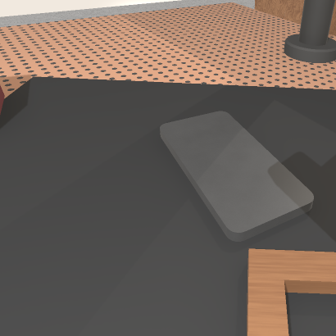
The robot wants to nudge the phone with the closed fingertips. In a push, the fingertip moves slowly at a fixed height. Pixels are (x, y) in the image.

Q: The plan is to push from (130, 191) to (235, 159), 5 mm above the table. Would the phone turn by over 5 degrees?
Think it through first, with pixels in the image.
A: In the image, it goes mostly right.
The center of mass is at (227, 161).
The push's line passes through the center of mass.
Pushing right, through the center of mass, slides it with almost no turn.
Answer: No
